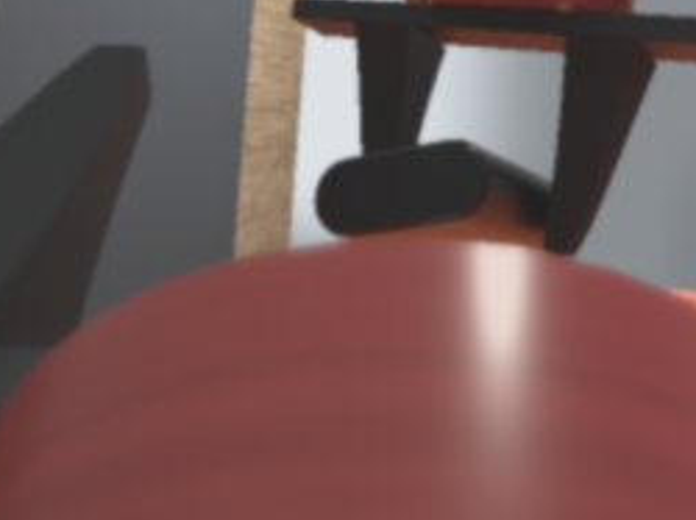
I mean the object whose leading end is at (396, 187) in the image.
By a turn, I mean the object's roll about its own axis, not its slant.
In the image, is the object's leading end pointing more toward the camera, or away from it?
Toward
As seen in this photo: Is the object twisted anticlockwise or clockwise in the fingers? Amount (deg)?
Anticlockwise, 15.6°
